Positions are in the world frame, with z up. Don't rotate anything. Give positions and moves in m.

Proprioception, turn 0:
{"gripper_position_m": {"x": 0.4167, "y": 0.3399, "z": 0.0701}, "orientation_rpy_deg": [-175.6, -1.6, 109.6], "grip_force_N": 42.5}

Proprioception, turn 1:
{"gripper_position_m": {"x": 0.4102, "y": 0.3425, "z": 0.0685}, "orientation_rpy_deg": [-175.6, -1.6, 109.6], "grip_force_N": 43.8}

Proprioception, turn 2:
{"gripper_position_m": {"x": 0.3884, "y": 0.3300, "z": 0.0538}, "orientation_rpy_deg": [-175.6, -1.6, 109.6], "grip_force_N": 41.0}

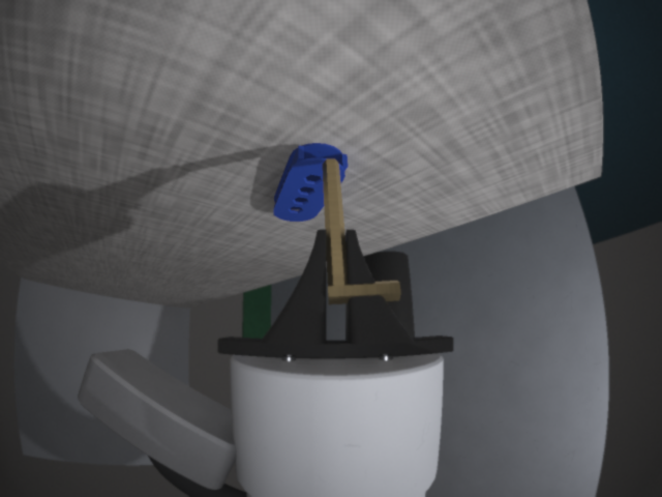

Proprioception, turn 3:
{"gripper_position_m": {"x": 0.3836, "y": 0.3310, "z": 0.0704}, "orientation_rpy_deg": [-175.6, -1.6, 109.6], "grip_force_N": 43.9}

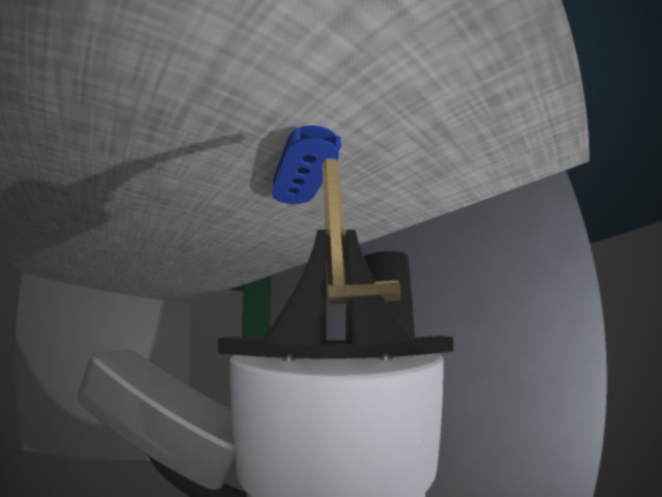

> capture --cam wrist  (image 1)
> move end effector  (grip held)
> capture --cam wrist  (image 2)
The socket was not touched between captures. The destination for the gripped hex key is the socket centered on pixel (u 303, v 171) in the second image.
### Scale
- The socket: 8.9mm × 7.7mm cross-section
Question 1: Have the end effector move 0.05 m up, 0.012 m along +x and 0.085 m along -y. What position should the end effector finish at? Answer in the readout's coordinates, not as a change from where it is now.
{"x": 0.3956, "y": 0.2460, "z": 0.1204}

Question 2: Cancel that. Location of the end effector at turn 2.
{"x": 0.3884, "y": 0.3300, "z": 0.0538}
